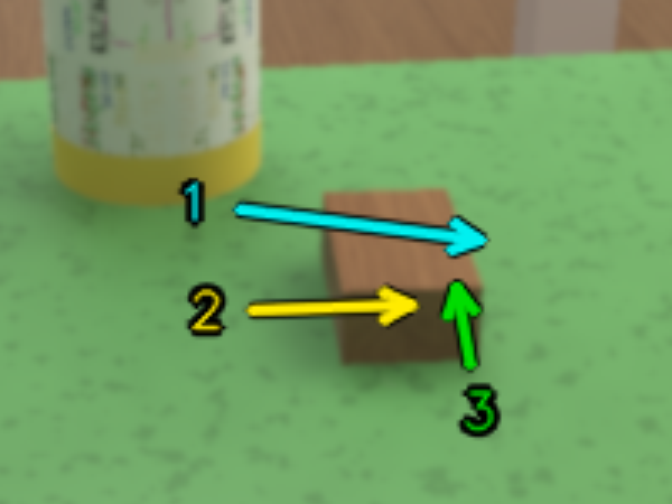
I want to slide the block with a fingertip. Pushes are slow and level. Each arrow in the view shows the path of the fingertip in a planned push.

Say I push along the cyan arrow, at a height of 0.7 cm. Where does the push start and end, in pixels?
From [239, 209] to [479, 239]

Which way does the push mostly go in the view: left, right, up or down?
right

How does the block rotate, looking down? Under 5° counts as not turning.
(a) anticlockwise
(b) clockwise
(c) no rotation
b
